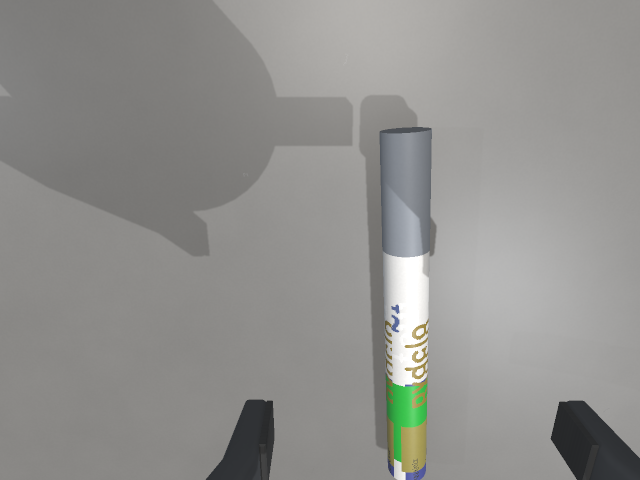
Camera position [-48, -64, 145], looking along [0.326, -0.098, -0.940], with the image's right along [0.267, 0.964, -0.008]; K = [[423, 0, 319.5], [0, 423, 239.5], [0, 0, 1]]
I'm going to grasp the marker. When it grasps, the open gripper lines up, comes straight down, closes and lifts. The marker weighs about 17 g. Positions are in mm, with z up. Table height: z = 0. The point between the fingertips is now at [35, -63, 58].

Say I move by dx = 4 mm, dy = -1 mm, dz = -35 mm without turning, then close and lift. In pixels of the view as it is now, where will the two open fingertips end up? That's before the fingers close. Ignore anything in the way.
[286, 353] and [499, 353]

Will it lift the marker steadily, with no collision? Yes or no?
No
